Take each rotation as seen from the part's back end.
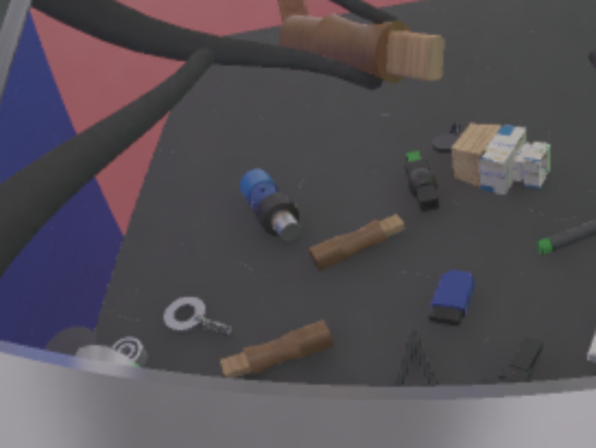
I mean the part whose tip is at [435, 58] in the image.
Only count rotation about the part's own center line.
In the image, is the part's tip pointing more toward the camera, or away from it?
Toward

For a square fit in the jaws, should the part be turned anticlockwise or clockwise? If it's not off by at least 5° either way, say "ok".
Anticlockwise
